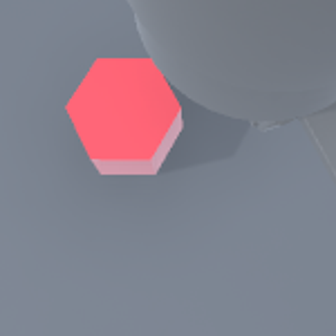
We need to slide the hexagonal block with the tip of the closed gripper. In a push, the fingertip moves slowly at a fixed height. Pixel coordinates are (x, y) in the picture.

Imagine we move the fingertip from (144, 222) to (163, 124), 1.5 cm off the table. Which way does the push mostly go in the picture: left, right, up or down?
up

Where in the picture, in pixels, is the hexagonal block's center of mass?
(126, 118)

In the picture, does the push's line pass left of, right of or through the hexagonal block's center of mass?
Right of it

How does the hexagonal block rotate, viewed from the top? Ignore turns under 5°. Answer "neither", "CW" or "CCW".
CCW
